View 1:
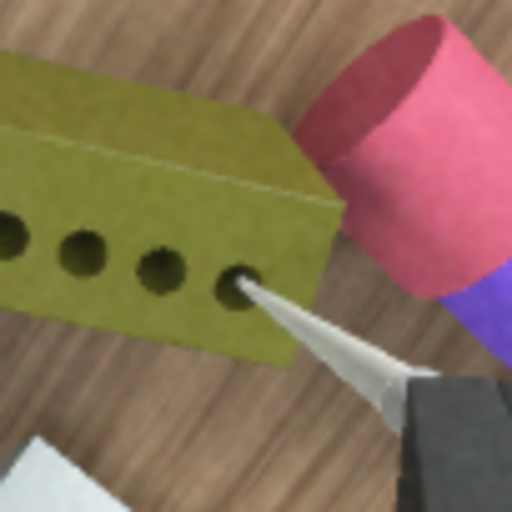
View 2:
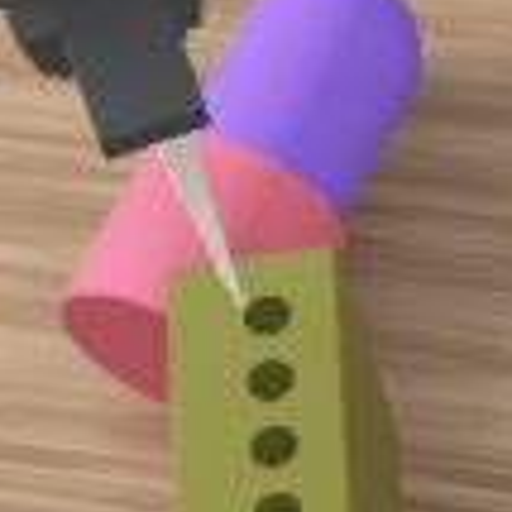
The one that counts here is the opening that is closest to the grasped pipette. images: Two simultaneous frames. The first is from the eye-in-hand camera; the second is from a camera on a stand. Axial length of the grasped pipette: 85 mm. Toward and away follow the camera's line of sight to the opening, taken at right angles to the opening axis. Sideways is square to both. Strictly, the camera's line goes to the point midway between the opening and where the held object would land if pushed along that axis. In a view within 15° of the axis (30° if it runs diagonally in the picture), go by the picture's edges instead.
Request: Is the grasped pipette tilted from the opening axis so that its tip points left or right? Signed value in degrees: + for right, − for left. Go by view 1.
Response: -15
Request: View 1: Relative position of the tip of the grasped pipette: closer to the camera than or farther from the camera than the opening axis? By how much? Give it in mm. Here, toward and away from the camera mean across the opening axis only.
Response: closer, 2.9 mm
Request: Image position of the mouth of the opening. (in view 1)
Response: (238, 288)
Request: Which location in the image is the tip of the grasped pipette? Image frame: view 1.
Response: (241, 282)
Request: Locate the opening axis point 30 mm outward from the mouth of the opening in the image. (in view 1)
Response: (279, 378)
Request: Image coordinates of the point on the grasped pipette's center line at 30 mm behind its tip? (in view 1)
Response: (355, 361)
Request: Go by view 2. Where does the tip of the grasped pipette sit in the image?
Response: (241, 304)
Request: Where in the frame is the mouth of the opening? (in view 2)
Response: (267, 315)
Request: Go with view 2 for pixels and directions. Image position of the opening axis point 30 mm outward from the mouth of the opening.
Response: (226, 203)
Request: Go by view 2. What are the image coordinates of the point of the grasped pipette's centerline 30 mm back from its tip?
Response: (177, 153)
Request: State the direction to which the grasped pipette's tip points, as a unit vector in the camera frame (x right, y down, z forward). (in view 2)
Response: [0.17, 0.69, 0.71]
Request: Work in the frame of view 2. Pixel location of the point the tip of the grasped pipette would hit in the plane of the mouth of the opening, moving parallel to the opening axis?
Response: (249, 325)
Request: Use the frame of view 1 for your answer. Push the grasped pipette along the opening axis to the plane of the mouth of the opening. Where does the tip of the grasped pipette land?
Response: (235, 268)
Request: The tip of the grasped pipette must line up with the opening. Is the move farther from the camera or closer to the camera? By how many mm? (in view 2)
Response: farther, 0.6 mm
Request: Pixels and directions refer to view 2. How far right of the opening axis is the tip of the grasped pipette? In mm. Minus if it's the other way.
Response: -2.9
